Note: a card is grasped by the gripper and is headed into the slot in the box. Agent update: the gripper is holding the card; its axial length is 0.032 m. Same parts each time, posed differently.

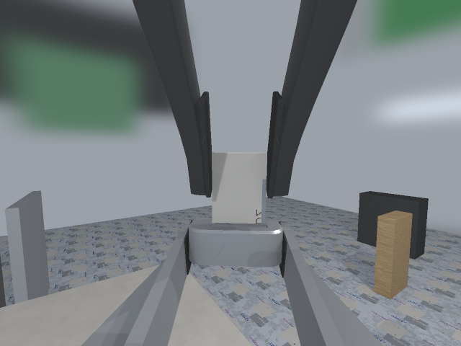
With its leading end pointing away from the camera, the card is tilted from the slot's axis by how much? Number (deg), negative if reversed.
0
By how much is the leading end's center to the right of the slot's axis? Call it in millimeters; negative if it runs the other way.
0
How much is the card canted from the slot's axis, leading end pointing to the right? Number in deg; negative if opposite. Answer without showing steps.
0
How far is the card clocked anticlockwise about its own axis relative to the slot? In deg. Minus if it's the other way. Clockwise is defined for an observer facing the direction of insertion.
0
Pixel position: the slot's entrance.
(238, 225)
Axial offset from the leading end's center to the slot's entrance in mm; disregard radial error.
1 mm

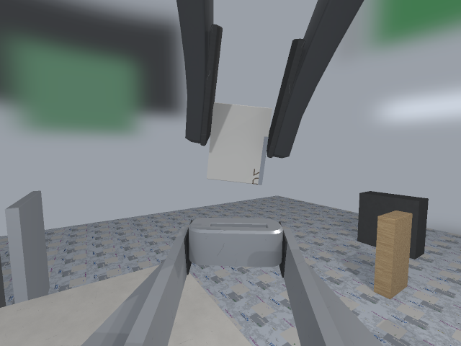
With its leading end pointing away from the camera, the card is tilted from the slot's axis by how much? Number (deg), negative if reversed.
+1
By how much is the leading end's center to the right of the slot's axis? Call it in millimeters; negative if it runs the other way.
-2
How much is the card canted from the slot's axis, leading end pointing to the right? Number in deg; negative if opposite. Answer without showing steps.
-6
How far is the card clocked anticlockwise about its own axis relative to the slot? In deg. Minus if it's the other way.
0
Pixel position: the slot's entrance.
(238, 225)
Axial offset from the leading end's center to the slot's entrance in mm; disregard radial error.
21 mm

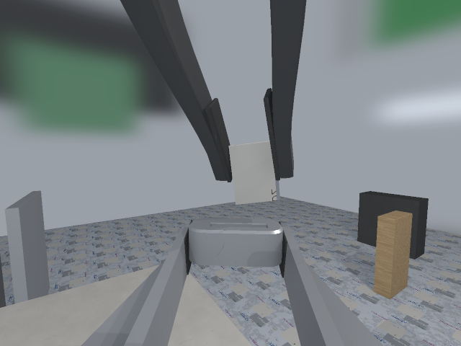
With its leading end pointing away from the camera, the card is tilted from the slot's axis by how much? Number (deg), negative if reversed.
+4
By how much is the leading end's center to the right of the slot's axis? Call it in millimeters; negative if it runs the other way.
+9
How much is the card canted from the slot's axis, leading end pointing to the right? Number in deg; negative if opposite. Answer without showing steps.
+7
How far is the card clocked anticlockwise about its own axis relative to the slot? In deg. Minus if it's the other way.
+1
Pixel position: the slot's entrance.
(238, 225)
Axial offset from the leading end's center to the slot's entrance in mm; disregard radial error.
6 mm

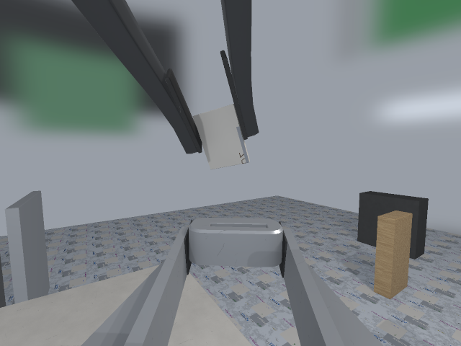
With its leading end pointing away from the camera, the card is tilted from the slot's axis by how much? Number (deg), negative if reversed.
+12
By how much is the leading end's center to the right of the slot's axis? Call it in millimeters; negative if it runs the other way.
-5
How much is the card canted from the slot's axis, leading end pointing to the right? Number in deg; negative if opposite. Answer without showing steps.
+17
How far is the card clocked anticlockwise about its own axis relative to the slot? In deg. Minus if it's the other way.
-17
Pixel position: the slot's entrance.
(238, 225)
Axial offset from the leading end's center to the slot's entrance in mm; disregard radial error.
24 mm

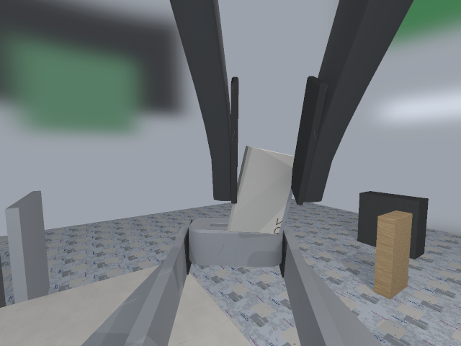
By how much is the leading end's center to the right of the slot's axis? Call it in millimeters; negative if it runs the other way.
+7
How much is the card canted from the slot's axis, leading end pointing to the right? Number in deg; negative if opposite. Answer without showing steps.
-12
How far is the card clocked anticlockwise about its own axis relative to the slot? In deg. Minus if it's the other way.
+24
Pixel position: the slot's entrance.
(238, 225)
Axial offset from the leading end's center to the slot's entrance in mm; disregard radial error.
3 mm
